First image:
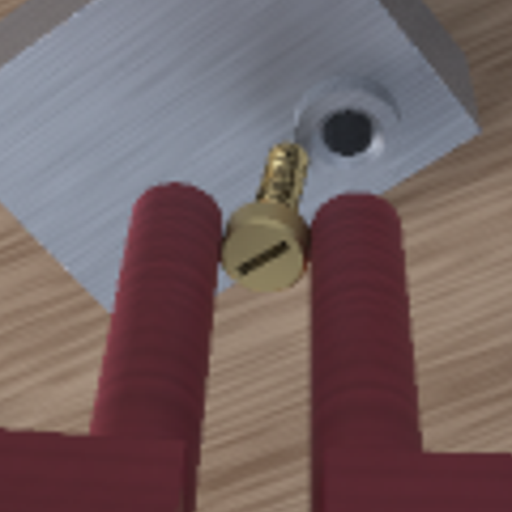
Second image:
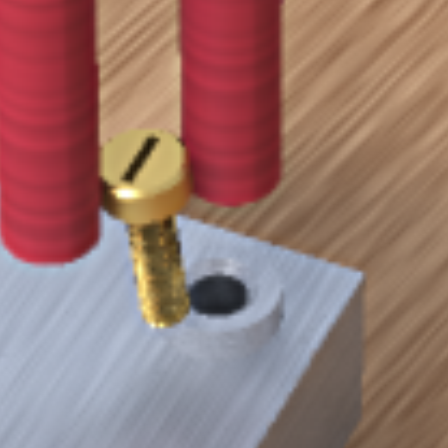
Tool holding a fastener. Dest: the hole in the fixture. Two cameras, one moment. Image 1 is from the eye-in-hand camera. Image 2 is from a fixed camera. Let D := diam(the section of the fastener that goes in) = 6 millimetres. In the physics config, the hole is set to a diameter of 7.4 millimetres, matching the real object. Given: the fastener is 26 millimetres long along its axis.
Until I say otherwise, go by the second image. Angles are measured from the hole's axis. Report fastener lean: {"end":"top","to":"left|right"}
{"end":"top","to":"left"}
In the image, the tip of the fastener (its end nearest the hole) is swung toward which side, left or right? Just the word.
right
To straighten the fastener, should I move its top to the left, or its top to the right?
Top to the right
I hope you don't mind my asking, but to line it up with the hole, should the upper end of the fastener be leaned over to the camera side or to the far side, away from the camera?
Far side
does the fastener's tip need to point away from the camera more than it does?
no
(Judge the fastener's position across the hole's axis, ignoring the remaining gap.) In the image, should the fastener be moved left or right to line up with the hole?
Right
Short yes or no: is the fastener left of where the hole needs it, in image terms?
Yes
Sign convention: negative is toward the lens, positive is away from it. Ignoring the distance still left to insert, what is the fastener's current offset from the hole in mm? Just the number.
-6
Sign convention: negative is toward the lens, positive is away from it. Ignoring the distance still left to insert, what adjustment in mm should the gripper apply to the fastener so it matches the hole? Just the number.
6
